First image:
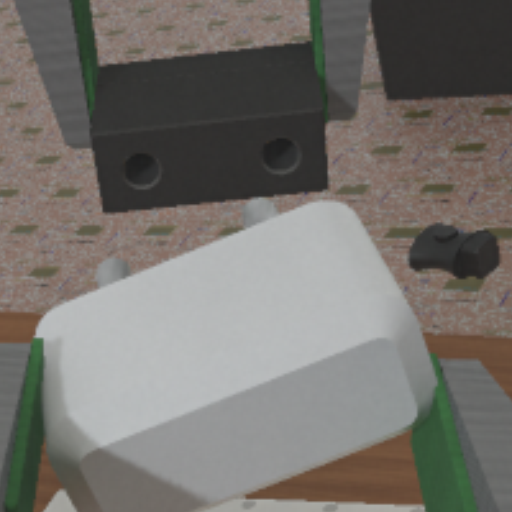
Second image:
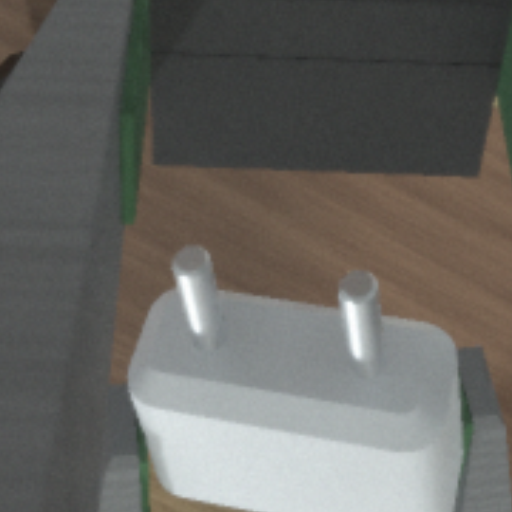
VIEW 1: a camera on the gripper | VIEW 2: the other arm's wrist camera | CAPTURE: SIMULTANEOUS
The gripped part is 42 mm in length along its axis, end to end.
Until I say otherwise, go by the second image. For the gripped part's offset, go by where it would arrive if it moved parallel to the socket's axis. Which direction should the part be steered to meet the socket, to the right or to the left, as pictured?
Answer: It should be steered to the right.

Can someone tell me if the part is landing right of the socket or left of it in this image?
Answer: It's landing left of it.

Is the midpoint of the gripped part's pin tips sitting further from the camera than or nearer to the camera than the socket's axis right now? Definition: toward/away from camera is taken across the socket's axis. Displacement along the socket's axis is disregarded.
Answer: Nearer

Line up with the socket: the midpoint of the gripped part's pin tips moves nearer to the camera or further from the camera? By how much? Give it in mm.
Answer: 1.5 mm further
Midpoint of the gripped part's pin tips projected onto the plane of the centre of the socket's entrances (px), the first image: (186, 157)
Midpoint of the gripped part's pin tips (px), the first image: (185, 242)
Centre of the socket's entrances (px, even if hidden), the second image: (314, 124)

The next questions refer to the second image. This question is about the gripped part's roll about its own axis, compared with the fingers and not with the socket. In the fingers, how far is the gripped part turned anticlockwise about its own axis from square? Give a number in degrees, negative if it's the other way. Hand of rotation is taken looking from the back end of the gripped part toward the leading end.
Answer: +23
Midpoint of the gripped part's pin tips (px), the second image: (272, 271)
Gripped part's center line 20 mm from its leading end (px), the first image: (212, 325)
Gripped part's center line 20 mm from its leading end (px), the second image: (292, 372)
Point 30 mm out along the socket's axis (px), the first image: (213, 276)

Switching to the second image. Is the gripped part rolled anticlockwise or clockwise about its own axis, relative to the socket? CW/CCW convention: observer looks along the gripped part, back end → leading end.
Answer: Anticlockwise
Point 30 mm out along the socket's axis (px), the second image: (298, 296)
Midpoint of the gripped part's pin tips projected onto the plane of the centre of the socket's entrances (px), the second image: (281, 133)
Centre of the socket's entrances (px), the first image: (210, 163)

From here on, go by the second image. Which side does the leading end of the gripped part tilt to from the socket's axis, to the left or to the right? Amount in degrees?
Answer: 9° left

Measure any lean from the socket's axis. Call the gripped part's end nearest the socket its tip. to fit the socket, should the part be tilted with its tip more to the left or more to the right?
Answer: right

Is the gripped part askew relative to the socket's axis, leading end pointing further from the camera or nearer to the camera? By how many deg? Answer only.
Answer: 1° further
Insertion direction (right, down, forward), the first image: [0.02, -0.56, 0.83]

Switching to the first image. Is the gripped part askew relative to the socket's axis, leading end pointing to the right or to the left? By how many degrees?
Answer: 9° left

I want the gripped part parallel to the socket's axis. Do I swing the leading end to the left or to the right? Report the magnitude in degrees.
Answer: 9° right
